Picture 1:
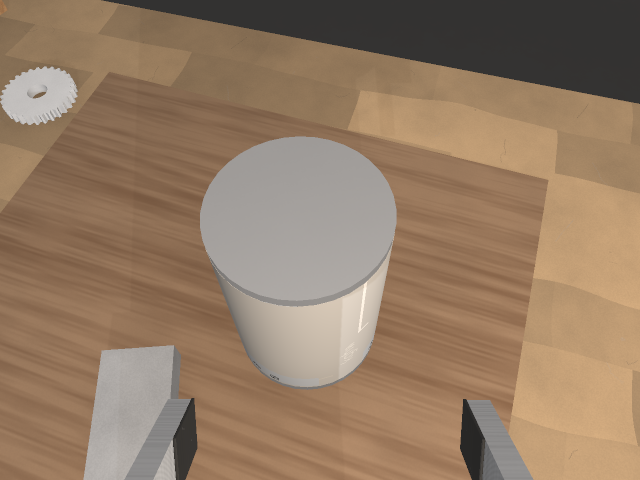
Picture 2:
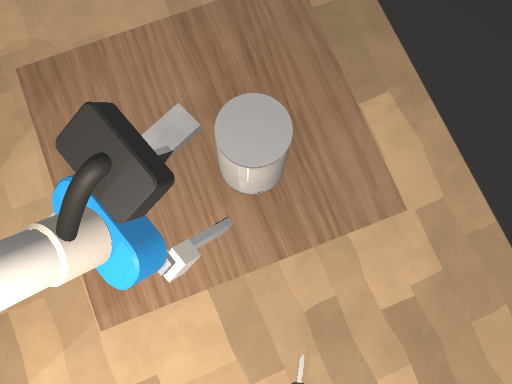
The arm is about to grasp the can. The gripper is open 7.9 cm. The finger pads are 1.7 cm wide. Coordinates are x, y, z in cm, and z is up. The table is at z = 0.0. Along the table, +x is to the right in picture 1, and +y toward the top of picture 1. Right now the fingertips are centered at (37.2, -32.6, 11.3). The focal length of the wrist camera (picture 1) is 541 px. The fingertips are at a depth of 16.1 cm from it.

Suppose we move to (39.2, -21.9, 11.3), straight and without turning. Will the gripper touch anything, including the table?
Yes

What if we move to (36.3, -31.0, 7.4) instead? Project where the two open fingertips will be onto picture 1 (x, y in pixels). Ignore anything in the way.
(197, 403) and (408, 404)

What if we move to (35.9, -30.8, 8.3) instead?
(183, 391) and (400, 392)

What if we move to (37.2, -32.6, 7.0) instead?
(220, 449) and (436, 450)

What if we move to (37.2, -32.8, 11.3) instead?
(195, 429) and (462, 430)

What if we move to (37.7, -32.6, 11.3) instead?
(211, 422) and (476, 423)

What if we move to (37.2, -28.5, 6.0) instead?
(233, 352) and (422, 353)

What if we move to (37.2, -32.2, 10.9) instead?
(200, 412) and (456, 413)

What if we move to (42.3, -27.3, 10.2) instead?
(356, 280) and (574, 280)
